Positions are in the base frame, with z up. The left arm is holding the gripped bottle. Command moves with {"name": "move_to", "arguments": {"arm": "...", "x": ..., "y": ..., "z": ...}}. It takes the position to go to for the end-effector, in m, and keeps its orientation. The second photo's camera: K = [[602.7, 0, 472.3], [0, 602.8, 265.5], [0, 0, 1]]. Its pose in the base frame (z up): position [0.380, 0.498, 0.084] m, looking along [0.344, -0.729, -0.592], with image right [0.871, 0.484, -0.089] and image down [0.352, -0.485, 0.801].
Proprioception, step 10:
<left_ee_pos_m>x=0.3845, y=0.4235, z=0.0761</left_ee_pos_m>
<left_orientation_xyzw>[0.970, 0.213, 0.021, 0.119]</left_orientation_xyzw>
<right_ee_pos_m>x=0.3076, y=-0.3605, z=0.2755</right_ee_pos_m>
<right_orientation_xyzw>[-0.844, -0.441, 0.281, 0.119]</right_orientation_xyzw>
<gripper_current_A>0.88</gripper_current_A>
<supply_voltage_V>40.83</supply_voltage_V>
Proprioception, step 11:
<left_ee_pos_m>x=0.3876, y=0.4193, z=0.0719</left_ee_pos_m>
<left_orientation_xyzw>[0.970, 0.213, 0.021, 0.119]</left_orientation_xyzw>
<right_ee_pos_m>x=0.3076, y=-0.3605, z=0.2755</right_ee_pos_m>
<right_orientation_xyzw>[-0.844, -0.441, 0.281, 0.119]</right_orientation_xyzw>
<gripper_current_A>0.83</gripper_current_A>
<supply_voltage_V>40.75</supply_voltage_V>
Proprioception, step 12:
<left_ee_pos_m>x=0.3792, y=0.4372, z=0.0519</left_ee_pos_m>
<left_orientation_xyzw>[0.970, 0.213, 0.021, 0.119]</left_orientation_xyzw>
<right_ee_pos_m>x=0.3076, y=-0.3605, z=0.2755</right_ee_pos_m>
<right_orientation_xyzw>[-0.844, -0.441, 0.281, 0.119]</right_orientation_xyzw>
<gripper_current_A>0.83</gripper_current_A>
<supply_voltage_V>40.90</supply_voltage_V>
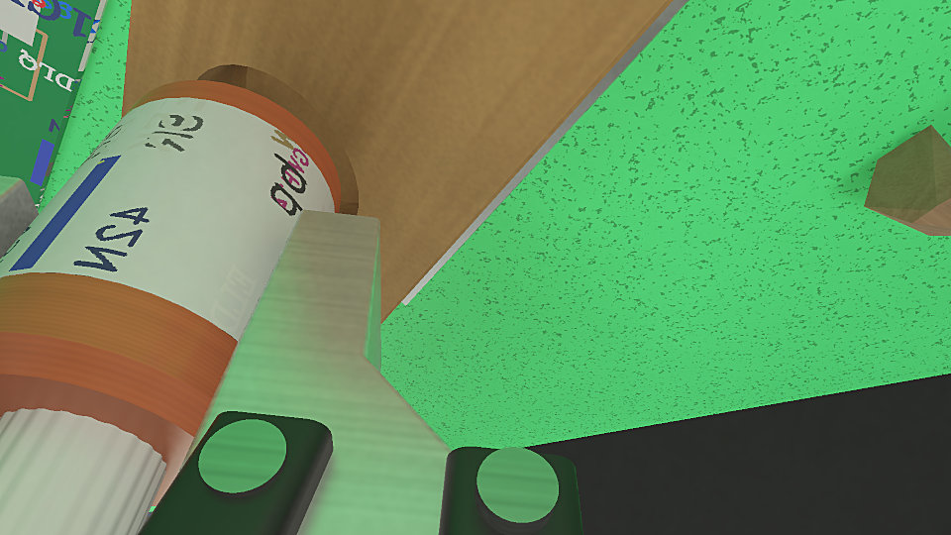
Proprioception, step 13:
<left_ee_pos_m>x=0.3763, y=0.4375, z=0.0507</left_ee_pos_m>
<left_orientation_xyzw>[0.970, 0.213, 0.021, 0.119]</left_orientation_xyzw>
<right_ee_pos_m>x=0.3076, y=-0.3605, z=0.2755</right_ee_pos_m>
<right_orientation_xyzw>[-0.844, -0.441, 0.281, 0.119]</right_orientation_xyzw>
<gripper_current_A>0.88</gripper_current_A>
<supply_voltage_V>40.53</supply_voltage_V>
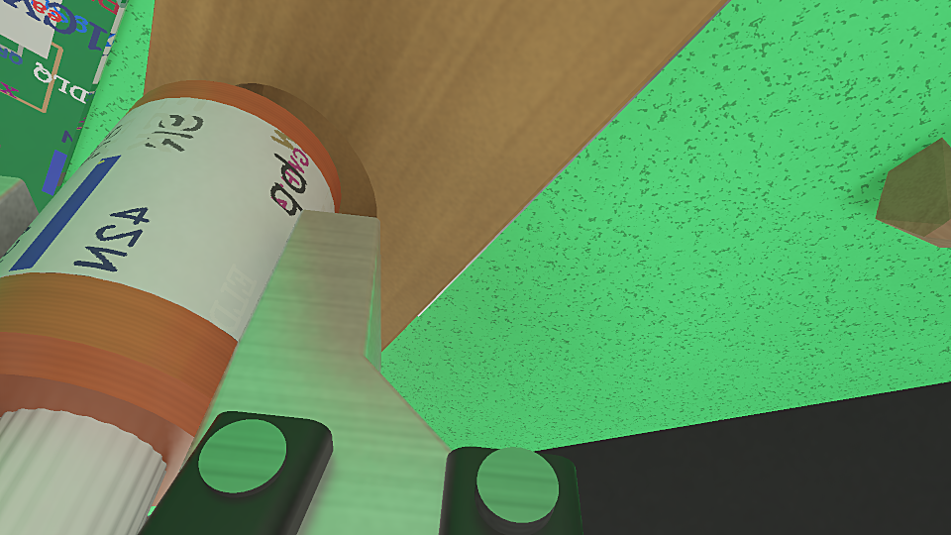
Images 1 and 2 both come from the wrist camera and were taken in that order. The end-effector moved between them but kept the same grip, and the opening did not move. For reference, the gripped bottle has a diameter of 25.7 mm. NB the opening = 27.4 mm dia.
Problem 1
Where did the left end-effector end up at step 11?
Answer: x=0.3876, y=0.4193, z=0.0719
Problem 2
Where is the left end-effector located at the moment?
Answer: x=0.3763, y=0.4375, z=0.0507
